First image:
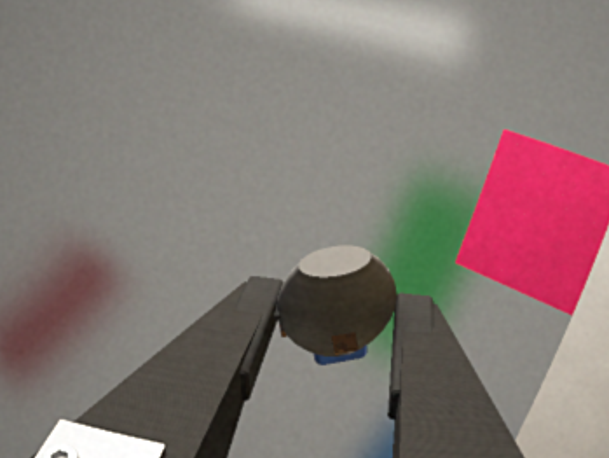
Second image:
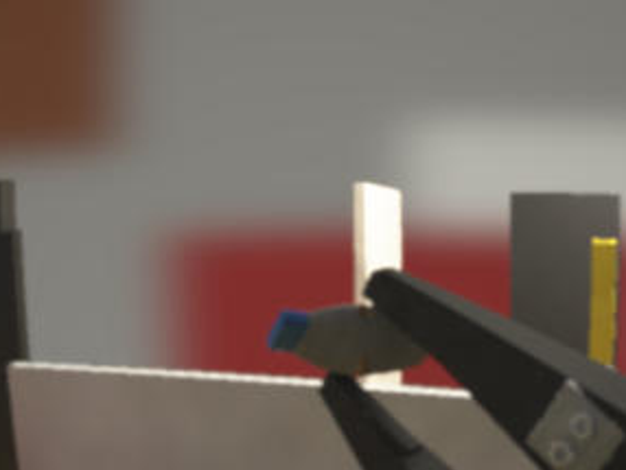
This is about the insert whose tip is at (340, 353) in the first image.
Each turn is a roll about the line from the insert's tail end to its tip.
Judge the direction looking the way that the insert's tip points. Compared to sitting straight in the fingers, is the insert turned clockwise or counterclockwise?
counterclockwise
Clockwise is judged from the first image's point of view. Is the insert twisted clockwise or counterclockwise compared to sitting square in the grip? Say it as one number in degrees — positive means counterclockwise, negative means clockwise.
18.3
